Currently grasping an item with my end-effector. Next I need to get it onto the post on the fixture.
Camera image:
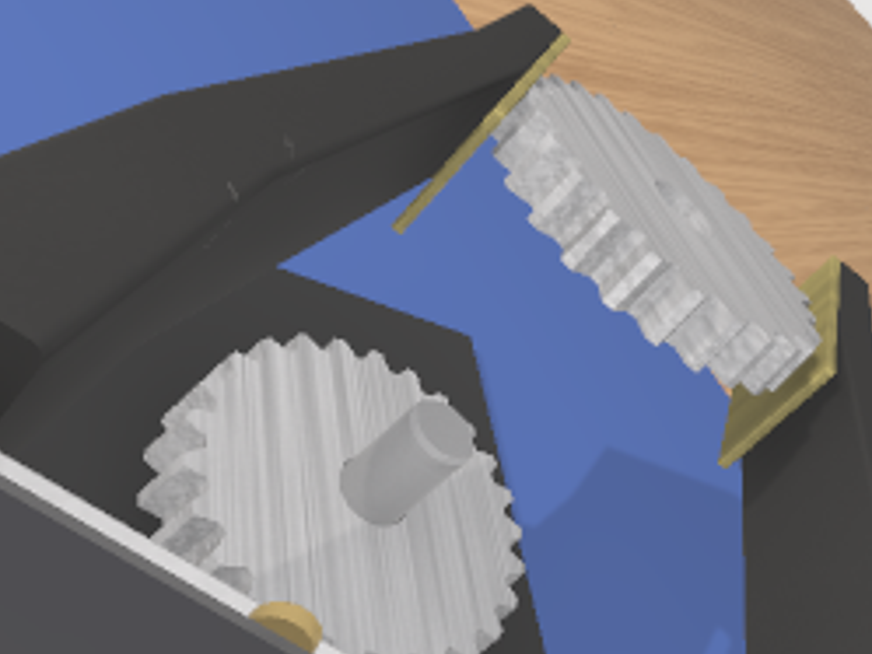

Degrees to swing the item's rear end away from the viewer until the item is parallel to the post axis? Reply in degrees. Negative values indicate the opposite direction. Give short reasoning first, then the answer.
Leading end at [645, 249]
10 mm back along its center line: [691, 201]
If it were straight, that would be at [694, 206]
The difference has a component of 1.5 px away from the viewer
At about 2.01 px/mm, that's 1.5 / 2.01 = 0.7 mm
Its rear end leans asin(0.7 / 10) = 4° that way, so its leading end points toward the viewer
=> -4
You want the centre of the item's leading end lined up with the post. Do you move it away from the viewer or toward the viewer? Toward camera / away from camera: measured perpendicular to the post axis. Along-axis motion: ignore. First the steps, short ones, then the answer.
Leading end at [645, 249], post at [446, 428]
Gap along the axis ≈ 38.1 mm
Pushed straight on, it lands at [465, 404]
Its miss has a component of 30.7 px away from the viewer
Scale that way ≈ 4.03 px/mm
Offset = 30.7 / 4.03 = 7.6 mm
=> Toward
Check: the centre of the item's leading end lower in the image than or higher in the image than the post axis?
Higher
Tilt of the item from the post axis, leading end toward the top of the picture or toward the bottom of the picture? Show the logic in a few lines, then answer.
Leading end at [645, 249]
10 mm back along its center line: [691, 201]
If it were straight, that would be at [694, 206]
The difference has a component of 5.4 px toward the top of the picture
At about 6.71 px/mm, that's 5.4 / 6.71 = 0.8 mm
Its rear end leans asin(0.8 / 10) = 5° that way, so its leading end points toward the bottom of the picture
=> Down
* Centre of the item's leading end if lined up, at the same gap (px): [634, 266]
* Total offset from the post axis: 7.7 mm
